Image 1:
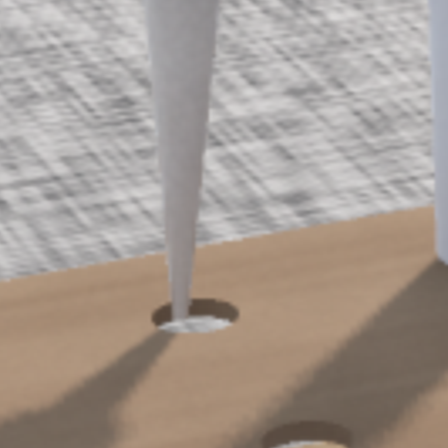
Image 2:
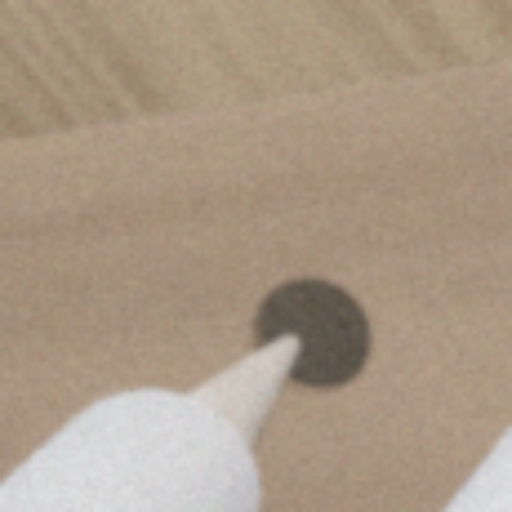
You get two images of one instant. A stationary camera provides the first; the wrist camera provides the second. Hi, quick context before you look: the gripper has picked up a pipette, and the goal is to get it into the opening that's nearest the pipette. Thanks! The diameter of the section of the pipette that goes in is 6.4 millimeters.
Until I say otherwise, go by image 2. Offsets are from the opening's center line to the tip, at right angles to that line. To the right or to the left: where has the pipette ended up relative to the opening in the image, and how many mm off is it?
To the left, 1.3 mm

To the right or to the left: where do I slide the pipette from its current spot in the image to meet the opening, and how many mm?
To the right, 1.3 mm

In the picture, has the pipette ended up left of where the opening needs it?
Yes

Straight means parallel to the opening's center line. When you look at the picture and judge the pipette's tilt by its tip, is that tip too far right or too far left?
The tip is too far left.

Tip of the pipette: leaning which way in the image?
Left
